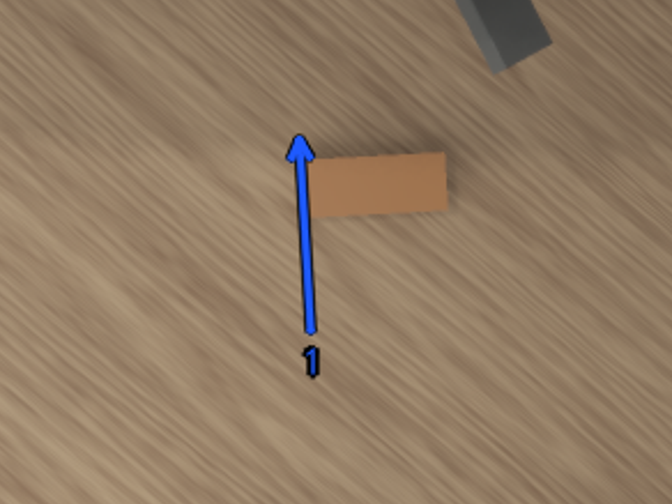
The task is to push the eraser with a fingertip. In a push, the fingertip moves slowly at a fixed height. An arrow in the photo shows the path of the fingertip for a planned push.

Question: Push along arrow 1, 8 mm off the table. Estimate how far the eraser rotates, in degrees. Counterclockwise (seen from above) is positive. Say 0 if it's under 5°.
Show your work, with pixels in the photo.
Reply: The push goes from (310, 330) to (299, 139).
In the photo, it goes mostly up.
The center of mass is at (371, 185).
The push's line passes left of the center of mass.
Pushing up, left of the center of mass, turns it clockwise.
Answer: -51
